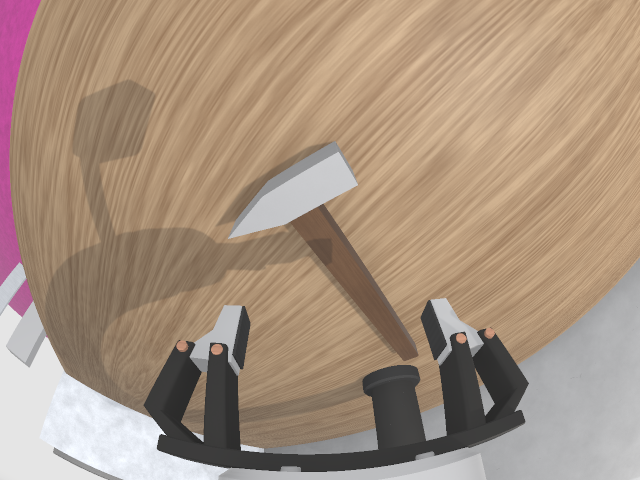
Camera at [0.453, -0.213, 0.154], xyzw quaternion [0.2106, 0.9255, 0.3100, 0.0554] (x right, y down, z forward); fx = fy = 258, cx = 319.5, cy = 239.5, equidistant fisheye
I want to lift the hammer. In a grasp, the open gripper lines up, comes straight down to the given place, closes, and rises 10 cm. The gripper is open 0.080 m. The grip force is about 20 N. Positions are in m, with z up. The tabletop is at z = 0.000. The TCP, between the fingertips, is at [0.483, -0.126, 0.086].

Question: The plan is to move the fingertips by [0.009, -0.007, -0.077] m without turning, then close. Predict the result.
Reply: A finger hits the hammer on the way in.

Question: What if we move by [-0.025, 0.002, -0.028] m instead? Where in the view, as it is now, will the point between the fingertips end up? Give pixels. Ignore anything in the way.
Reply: [380, 257]

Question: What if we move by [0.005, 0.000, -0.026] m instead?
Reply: [326, 276]
